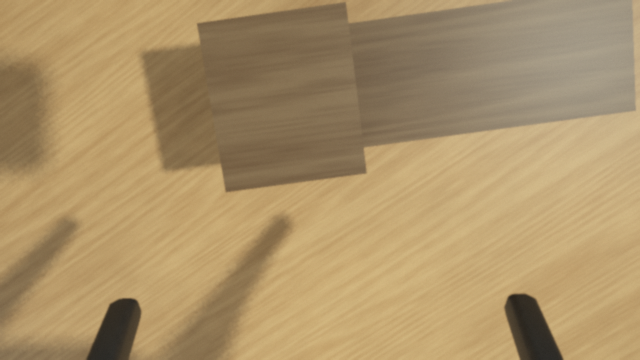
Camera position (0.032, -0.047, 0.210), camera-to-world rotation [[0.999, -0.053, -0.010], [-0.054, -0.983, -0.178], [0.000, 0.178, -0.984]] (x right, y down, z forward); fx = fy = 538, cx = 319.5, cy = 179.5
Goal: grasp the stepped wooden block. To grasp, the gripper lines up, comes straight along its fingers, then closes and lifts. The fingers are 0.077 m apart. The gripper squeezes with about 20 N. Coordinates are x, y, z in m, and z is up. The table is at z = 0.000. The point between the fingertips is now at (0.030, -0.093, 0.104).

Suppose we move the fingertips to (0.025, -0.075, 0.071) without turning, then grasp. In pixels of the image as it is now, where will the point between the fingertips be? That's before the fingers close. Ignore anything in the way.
(299, 192)

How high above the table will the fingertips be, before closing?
0.071 m

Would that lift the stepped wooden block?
No

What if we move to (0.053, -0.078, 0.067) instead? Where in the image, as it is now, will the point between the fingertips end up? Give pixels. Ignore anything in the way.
(401, 194)

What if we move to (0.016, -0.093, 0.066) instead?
(272, 252)

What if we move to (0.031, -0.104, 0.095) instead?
(330, 336)

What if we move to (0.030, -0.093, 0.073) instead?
(322, 257)
